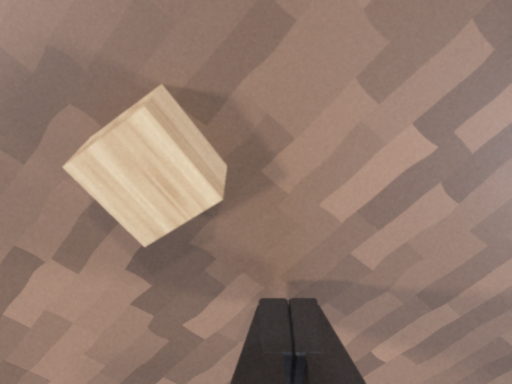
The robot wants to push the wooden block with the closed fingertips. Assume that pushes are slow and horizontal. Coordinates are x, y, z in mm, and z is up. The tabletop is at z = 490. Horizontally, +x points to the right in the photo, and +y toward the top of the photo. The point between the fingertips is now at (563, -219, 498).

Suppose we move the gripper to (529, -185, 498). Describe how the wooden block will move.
It slides, and turns clockwise by about 35° (seen from above).

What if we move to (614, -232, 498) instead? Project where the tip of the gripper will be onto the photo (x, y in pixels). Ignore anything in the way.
(461, 346)

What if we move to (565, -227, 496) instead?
(293, 329)
